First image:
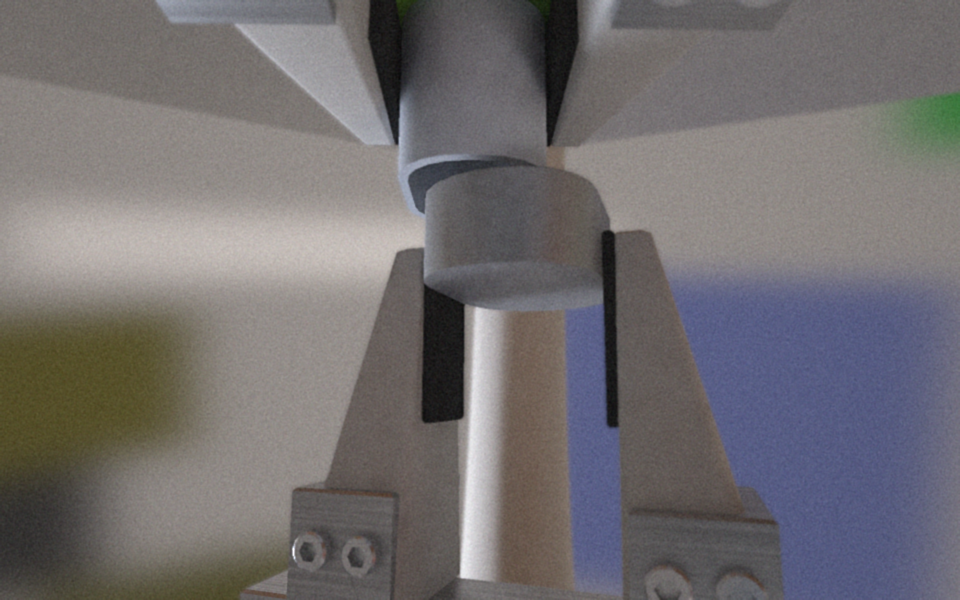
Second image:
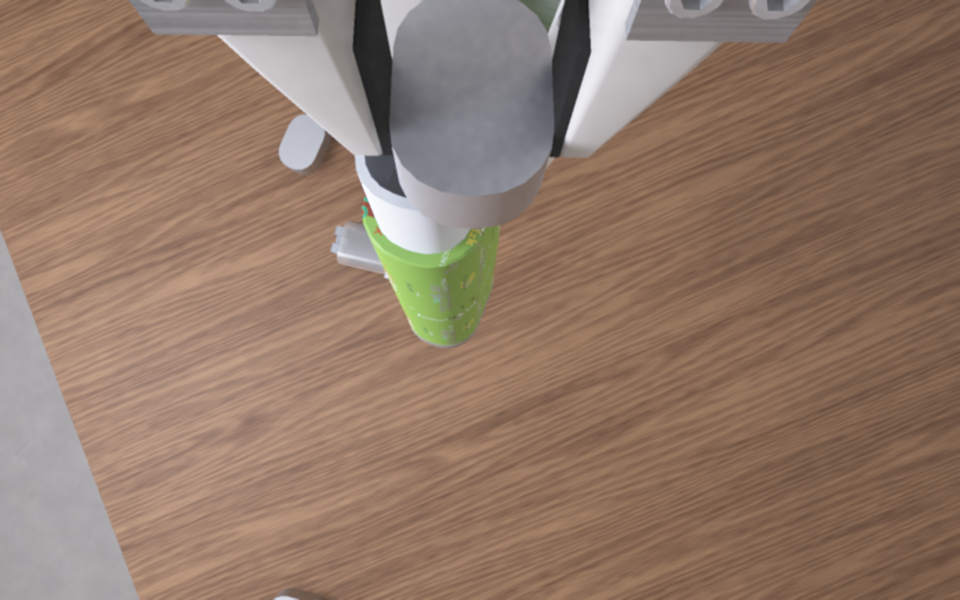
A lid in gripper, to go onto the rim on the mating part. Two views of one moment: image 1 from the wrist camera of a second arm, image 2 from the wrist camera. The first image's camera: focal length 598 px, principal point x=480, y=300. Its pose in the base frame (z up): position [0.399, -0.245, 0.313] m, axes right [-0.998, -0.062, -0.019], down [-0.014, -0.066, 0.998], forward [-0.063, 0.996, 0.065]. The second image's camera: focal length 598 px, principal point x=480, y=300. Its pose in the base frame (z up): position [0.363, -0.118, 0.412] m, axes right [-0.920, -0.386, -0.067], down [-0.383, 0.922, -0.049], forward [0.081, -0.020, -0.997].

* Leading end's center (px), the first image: x=523, y=212
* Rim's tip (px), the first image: x=472, y=195
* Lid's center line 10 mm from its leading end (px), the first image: x=523, y=272
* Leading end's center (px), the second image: x=471, y=131
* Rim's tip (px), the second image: x=429, y=124
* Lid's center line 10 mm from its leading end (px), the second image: x=472, y=98
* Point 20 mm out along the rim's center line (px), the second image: x=421, y=57
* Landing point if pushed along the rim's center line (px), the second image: x=471, y=139
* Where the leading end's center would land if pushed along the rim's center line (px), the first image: x=523, y=196
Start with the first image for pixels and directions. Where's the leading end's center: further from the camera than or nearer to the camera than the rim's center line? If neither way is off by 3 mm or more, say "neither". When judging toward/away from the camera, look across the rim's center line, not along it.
neither
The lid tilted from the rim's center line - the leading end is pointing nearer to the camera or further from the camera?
Further
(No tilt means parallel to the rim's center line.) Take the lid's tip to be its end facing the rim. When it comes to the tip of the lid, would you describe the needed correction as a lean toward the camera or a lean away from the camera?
Toward
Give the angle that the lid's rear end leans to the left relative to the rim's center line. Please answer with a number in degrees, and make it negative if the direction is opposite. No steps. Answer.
0
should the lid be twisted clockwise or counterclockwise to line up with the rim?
clockwise
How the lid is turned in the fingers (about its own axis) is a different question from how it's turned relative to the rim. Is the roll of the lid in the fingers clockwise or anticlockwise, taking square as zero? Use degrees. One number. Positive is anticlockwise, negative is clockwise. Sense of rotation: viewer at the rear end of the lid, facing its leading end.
0
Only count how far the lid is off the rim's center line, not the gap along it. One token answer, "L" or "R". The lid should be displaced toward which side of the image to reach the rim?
L
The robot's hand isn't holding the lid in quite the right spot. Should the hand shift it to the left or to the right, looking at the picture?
It should shift it to the left.
